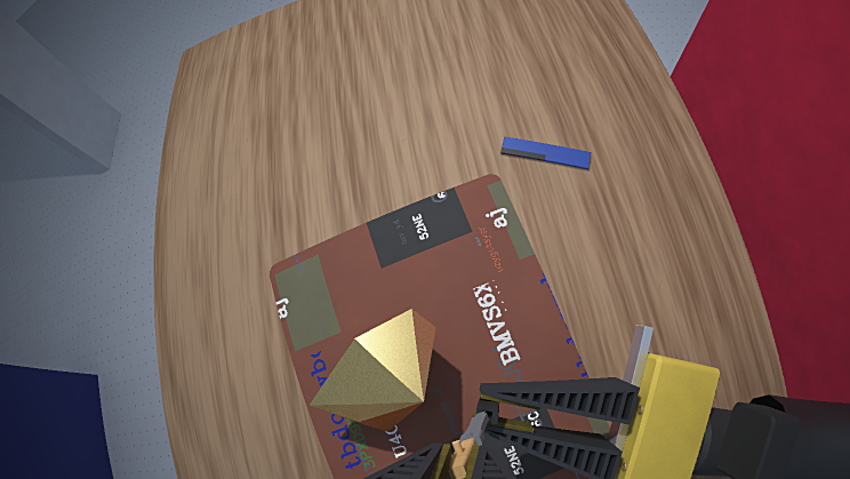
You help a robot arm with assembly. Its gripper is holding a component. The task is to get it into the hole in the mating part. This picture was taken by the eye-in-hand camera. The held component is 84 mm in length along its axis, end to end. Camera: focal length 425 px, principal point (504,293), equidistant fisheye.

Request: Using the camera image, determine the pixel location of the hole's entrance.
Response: (487,414)
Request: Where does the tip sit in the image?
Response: (482,414)
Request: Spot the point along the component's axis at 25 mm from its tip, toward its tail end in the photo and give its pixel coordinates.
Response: (477,426)
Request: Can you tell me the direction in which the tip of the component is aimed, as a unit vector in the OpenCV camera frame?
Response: [0.04, 0.07, 1.00]
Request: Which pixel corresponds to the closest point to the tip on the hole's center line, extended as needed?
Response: (486,417)
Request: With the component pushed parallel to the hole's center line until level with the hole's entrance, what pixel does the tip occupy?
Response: (483,411)
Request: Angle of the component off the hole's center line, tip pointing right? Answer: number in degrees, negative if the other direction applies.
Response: +0.9
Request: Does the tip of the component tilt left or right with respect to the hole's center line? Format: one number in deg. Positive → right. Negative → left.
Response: +0.9
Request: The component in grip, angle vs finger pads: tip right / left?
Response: Right
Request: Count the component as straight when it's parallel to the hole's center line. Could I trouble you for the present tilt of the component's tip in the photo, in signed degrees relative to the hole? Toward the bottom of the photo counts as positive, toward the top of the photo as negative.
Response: +2.3°
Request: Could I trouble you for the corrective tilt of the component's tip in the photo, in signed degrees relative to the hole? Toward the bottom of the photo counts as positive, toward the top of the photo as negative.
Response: -2.3°
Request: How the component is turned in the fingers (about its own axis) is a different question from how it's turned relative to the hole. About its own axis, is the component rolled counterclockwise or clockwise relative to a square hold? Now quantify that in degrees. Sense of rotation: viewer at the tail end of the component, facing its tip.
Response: Unclear from this view: probably between 14.0 degrees counterclockwise and 46.0 degrees counterclockwise. I'd look again from closer, or from another side.
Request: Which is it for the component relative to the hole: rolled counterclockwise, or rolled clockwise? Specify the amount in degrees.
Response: Unclear from this view: probably between 17.0 degrees counterclockwise and 49.0 degrees counterclockwise. A closer look or another angle would help.
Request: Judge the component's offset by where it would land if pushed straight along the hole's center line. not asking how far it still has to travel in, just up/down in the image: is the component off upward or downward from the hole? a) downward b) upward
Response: b
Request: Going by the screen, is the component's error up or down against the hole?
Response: The error is up on the screen.
